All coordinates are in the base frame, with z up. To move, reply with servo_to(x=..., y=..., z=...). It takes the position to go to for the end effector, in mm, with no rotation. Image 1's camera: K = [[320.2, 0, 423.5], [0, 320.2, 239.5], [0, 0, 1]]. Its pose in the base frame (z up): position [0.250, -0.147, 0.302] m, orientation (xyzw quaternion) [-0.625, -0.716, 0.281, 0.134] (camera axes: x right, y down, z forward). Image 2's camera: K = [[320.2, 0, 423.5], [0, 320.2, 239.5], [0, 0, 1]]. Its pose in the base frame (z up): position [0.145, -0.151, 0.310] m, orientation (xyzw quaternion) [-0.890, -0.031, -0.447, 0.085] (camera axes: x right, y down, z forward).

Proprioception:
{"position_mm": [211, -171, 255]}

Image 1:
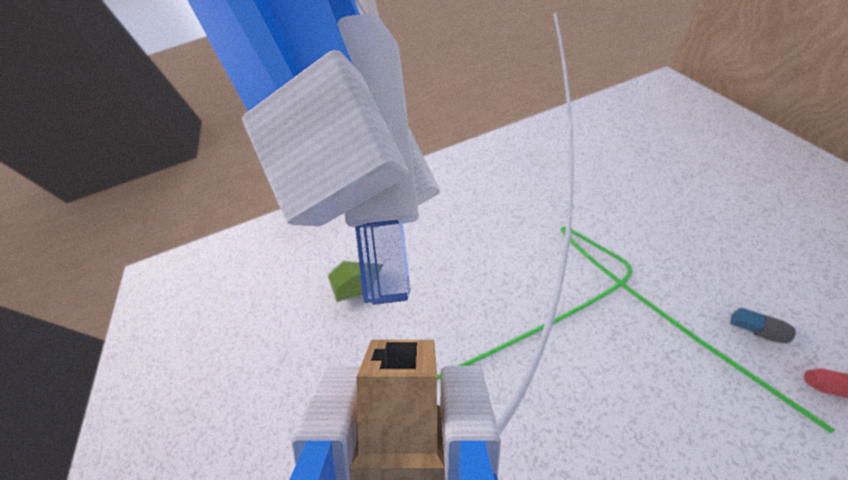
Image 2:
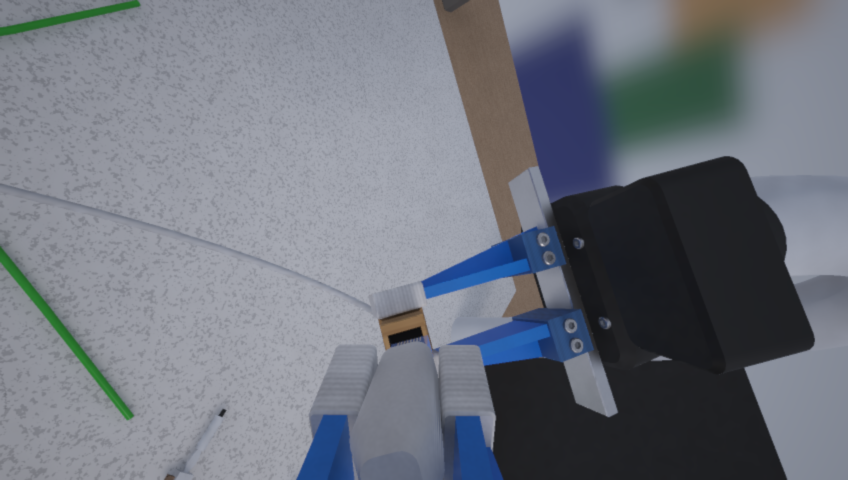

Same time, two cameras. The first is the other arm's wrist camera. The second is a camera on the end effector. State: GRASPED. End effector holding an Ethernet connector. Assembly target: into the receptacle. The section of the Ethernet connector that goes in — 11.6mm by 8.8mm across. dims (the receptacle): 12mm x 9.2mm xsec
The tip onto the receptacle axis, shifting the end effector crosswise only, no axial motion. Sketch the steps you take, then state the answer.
Now at [211, -171, 255]
Move by [-1, 1, -1]
x: 211 - 1 = 210
y: -171 + 1 = -170
z: 255 - 1 = 254
So: servo_to(x=210, y=-170, z=254)
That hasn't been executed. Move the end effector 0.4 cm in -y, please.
servo_to(x=211, y=-175, z=255)
